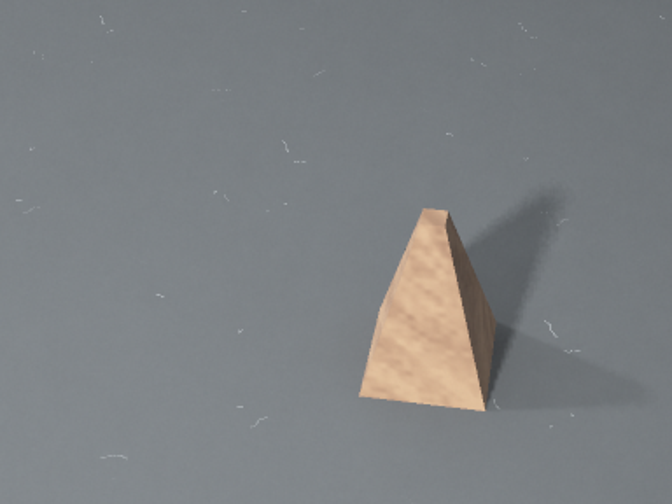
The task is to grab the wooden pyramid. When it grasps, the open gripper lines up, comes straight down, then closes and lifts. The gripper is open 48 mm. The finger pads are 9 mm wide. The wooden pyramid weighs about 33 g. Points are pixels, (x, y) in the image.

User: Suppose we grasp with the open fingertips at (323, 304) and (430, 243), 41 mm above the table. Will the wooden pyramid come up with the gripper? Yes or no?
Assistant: No
